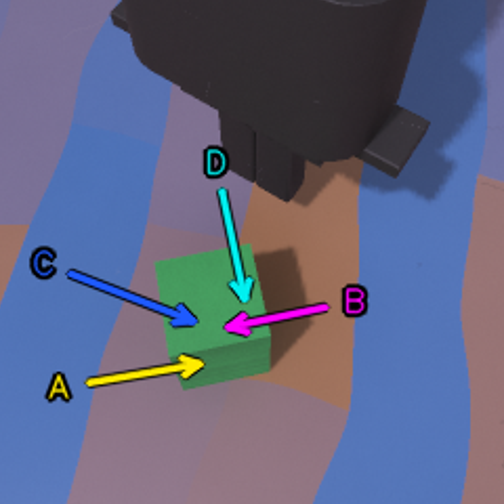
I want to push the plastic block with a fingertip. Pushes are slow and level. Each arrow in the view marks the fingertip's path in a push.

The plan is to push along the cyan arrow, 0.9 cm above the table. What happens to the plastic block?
It slides, and turns clockwise by about 35° (seen from above).

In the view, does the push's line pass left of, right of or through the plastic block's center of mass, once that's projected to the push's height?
Right of it

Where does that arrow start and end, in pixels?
From (222, 191) to (244, 298)
